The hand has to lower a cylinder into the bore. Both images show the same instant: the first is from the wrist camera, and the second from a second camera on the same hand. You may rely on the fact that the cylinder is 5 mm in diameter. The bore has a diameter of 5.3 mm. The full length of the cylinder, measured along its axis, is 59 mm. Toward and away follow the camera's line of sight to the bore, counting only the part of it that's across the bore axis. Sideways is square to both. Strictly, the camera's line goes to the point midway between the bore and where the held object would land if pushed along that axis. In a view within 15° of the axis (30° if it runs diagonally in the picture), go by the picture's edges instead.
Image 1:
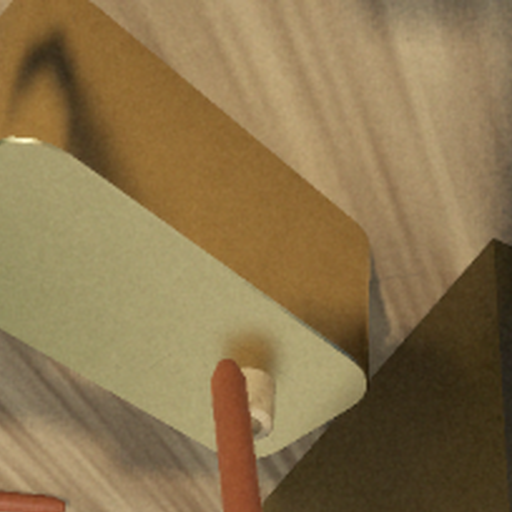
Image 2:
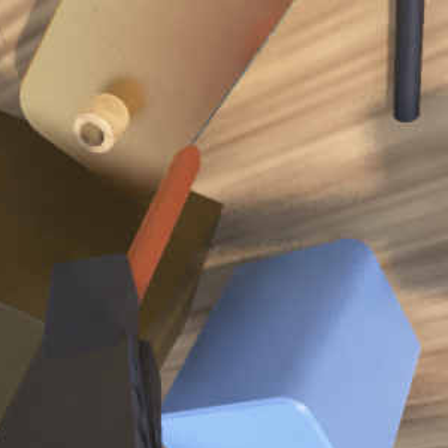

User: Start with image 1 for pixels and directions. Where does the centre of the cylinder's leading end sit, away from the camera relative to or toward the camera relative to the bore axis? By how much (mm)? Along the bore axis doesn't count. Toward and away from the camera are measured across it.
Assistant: 24.8 mm toward
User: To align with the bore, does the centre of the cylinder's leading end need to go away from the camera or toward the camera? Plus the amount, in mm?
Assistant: 24.8 mm away
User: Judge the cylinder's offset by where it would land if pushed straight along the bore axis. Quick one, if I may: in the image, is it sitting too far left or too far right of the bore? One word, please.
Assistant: left
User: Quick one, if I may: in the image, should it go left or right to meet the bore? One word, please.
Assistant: right
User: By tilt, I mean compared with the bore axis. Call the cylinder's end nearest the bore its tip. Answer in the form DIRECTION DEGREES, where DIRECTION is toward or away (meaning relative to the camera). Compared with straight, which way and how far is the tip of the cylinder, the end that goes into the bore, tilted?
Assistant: away 2
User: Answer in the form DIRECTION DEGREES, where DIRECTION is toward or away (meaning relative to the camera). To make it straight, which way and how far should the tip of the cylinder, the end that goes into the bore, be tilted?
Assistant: toward 2
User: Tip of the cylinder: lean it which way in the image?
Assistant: Right
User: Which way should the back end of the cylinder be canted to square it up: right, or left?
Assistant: It should be canted left.
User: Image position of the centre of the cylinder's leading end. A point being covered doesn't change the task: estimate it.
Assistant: [226, 365]
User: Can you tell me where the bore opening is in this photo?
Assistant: [246, 426]
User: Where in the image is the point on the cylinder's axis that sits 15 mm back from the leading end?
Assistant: [236, 452]
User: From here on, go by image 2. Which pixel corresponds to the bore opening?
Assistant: [91, 134]
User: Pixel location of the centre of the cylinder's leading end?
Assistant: [192, 150]
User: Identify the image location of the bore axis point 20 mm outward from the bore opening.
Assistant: [44, 191]
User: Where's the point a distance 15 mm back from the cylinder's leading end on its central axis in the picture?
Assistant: [165, 208]
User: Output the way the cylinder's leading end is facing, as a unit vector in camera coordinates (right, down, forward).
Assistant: [0.30, -0.77, 0.56]
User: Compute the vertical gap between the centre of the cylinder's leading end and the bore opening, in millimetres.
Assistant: 8.8
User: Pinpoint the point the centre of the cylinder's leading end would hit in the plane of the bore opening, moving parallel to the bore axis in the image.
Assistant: [209, 125]
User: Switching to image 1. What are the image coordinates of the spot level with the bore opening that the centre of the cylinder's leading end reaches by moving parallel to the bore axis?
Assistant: [230, 315]
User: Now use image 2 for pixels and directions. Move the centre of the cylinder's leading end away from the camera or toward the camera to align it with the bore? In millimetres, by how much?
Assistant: 19.2 mm away
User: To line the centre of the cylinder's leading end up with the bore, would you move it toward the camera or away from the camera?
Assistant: away
